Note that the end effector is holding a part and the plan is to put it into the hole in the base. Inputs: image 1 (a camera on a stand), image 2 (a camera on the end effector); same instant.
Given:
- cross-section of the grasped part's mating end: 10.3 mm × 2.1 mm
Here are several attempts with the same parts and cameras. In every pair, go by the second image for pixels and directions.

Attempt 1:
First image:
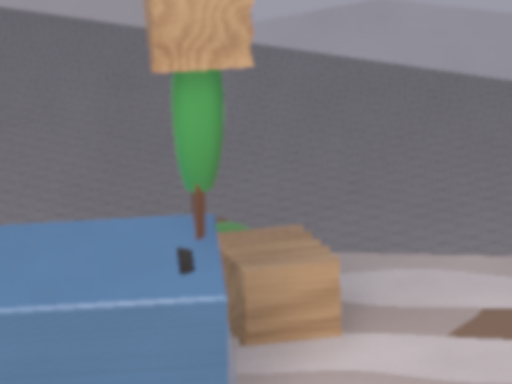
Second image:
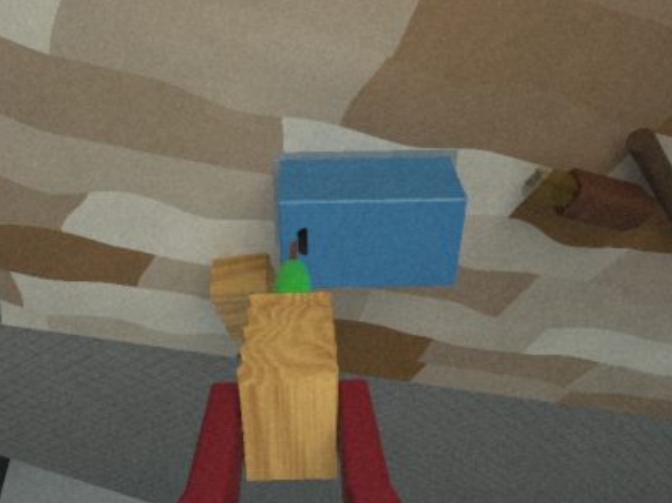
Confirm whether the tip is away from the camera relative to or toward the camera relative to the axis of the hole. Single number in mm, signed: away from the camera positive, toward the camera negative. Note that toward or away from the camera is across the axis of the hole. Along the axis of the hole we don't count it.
-1.4
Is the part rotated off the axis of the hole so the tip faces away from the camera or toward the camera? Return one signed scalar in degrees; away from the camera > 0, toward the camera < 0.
11
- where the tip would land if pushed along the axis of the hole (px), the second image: (293, 238)

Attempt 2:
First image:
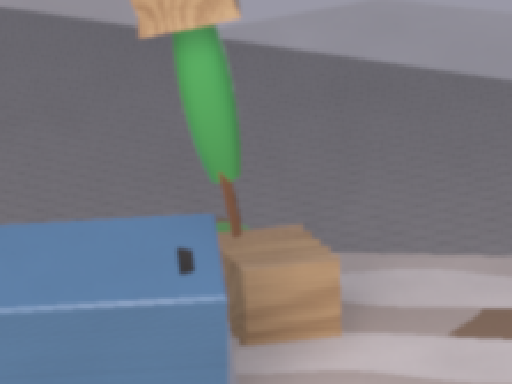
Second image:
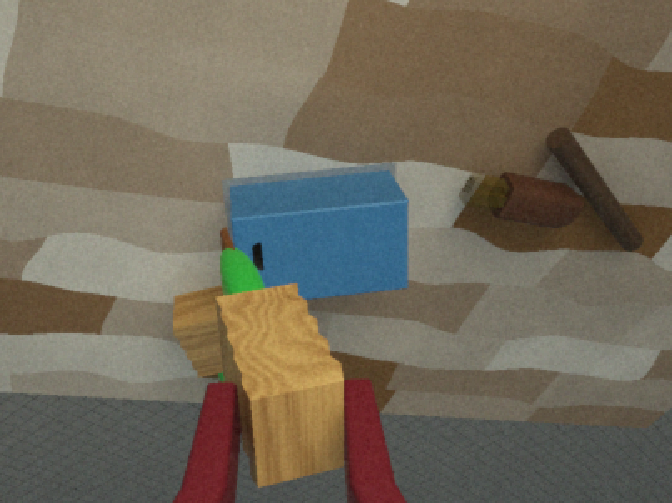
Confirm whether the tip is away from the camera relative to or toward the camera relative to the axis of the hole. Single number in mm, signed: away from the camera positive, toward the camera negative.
-15.5
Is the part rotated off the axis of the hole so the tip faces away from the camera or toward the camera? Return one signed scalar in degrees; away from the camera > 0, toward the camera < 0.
-1
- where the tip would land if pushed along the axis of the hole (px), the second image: (224, 218)

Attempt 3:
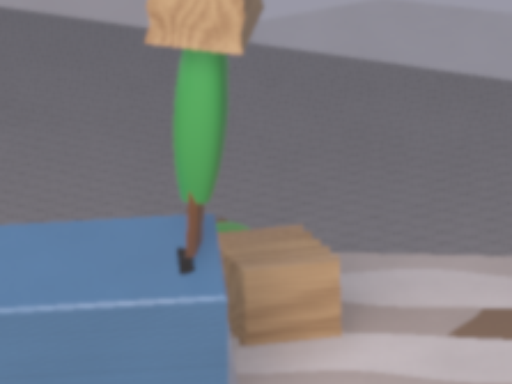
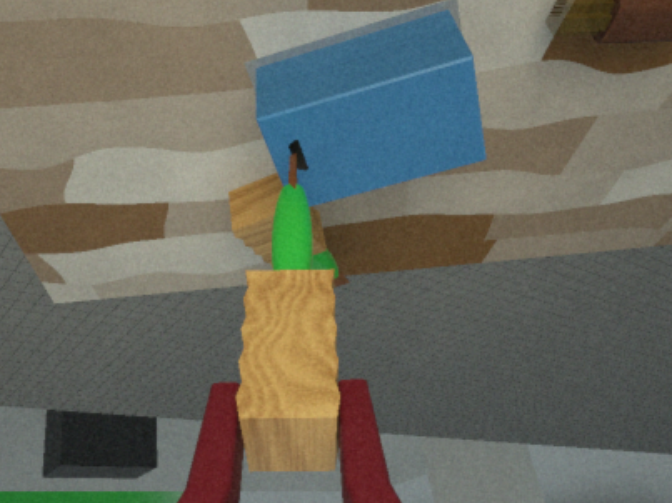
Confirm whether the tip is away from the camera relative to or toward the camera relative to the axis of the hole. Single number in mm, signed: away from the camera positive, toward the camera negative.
1.8
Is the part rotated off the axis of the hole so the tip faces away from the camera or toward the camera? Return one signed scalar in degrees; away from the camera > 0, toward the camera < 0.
-4
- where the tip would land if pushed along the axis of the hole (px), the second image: (292, 161)
